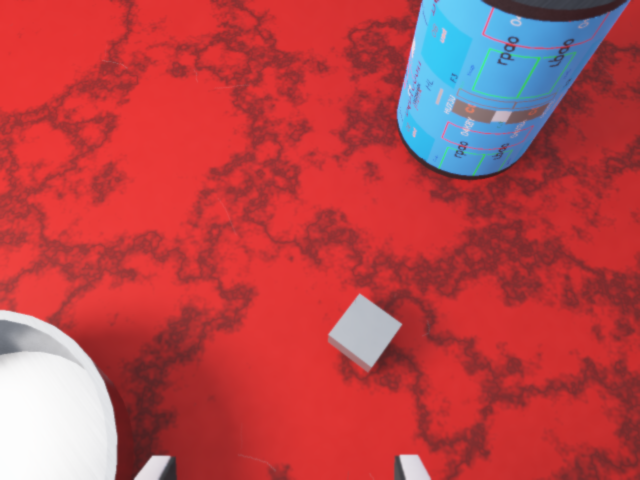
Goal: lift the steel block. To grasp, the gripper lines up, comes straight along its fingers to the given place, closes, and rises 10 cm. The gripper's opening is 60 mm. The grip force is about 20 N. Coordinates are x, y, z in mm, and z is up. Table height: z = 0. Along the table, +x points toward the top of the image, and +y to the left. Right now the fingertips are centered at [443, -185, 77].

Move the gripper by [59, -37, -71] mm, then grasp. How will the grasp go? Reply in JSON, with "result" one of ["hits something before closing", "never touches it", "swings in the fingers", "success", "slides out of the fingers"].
{"result": "success"}
